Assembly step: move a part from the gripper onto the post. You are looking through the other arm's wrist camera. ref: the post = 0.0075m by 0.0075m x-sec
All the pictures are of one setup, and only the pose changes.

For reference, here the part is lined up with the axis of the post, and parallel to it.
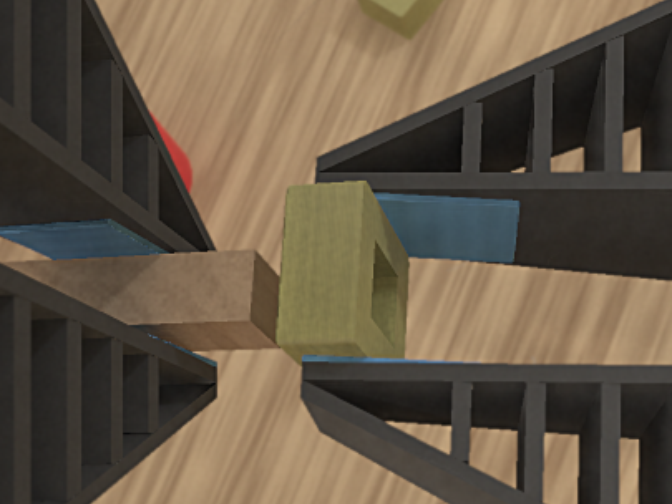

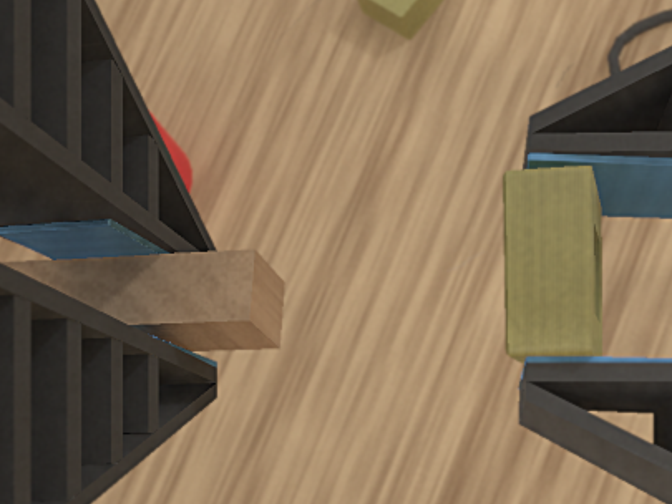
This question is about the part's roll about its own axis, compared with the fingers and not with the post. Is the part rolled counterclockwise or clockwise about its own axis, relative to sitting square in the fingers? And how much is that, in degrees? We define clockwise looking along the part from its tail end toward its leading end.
Counterclockwise, 9.8°

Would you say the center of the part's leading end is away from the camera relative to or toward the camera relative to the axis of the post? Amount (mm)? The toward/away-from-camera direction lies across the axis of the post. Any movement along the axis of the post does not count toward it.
Toward, 1 mm

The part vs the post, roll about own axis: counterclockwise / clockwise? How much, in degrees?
Counterclockwise, 16.1°

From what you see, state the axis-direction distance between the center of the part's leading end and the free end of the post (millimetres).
26 mm

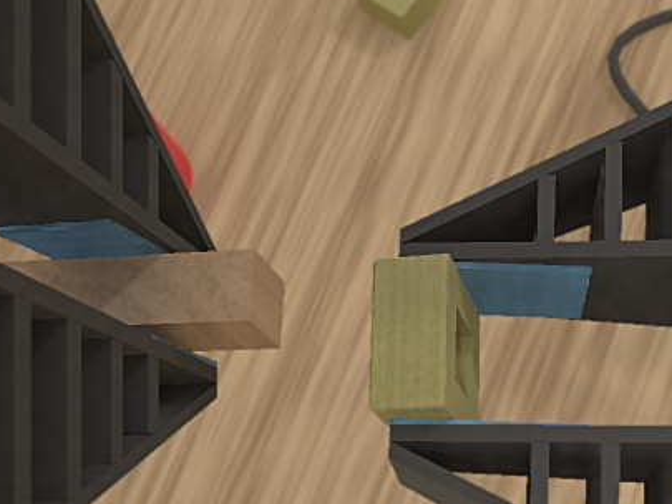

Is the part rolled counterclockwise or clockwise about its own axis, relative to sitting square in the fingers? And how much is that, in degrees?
0.0°

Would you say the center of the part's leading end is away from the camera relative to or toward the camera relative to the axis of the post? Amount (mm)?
Away, 5 mm

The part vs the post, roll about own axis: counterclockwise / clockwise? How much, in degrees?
0.0°

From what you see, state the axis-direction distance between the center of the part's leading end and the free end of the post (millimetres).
11 mm

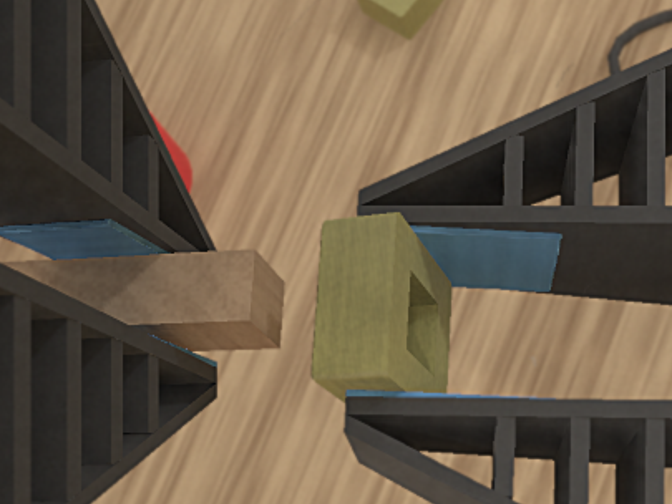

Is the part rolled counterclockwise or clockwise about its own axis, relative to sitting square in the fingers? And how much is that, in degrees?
0.0°

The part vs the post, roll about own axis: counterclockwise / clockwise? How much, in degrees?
0.0°

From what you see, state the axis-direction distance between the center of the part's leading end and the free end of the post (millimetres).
9 mm

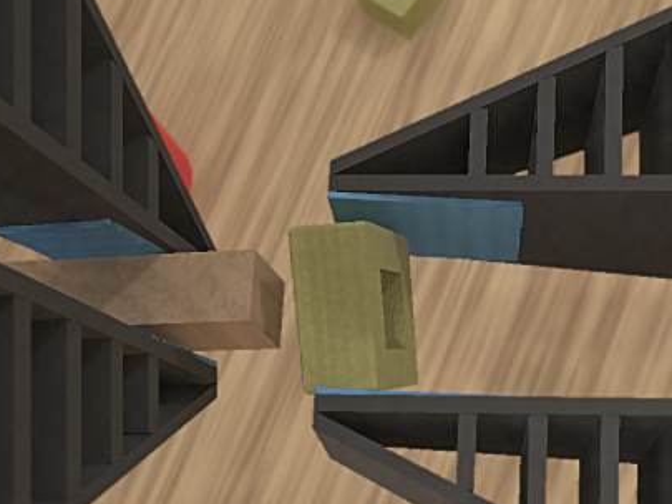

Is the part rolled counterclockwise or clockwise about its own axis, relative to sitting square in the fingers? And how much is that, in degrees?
Counterclockwise, 22.2°

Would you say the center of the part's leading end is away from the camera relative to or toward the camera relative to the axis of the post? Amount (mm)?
Away, 4 mm

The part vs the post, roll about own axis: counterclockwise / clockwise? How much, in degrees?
Counterclockwise, 22.1°

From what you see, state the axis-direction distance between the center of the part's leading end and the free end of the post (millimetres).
4 mm

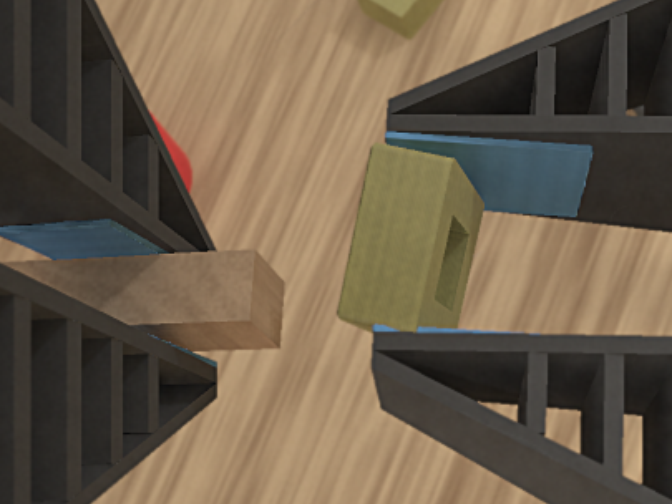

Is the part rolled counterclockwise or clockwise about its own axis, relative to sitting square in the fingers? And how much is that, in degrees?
Counterclockwise, 16.9°

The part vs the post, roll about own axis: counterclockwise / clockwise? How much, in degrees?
Counterclockwise, 15.2°

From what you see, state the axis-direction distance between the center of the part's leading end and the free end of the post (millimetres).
12 mm

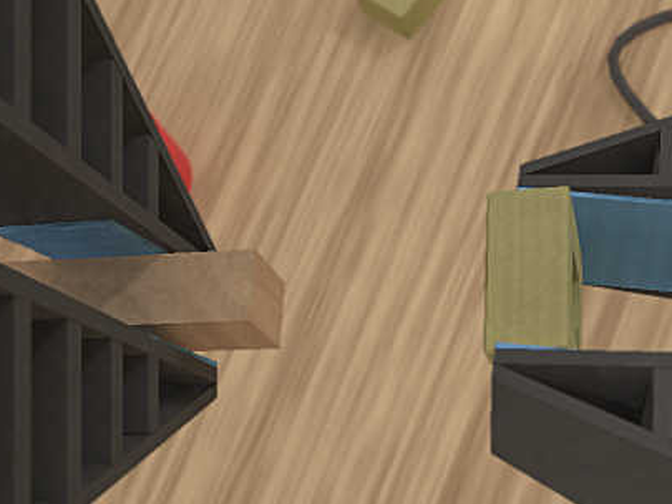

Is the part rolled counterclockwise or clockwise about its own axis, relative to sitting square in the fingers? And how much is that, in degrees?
Counterclockwise, 21.1°

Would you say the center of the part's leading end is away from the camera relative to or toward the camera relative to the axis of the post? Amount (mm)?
Away, 3 mm

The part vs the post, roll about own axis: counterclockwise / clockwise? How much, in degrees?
Counterclockwise, 1.1°

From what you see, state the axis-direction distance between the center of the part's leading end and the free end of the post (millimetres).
24 mm
